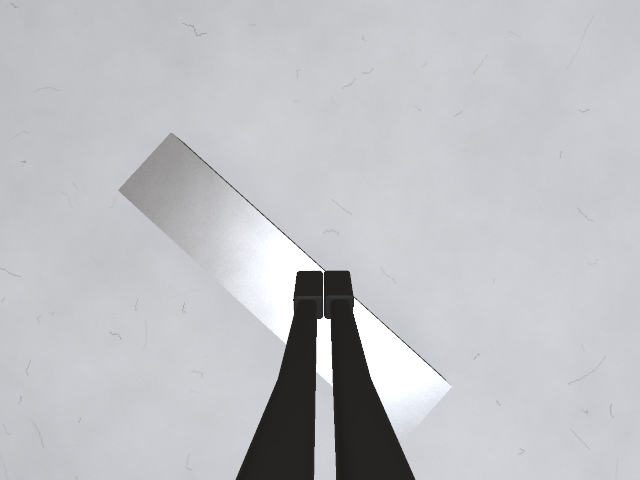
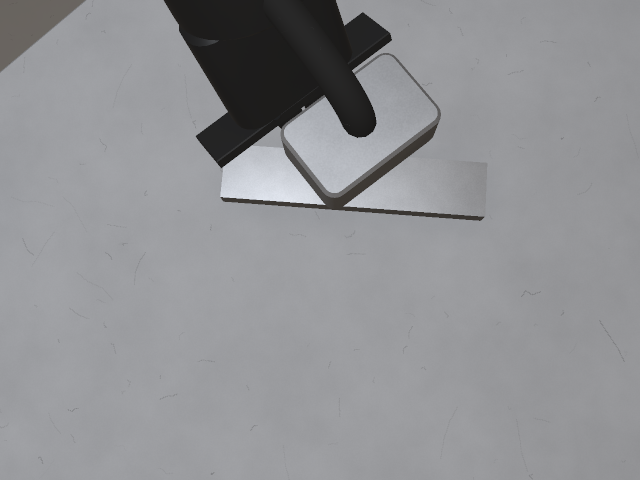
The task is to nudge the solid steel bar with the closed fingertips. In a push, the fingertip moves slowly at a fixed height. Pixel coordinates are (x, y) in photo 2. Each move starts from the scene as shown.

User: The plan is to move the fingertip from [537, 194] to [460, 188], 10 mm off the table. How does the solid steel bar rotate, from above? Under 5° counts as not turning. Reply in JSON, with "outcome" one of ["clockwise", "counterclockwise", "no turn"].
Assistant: {"outcome": "no turn"}

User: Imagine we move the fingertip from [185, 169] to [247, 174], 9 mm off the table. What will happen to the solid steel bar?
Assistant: It slides along with almost no turn.

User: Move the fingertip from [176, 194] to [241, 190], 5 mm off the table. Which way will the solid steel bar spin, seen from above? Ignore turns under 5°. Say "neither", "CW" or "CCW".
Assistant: neither

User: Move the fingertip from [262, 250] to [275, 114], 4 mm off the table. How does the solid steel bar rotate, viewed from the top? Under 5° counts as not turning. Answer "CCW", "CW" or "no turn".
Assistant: CW

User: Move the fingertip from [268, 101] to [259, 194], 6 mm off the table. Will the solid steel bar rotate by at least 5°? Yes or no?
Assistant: Yes

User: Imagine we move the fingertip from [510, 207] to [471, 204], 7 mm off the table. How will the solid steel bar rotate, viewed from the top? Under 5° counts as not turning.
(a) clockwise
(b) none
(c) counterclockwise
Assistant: b
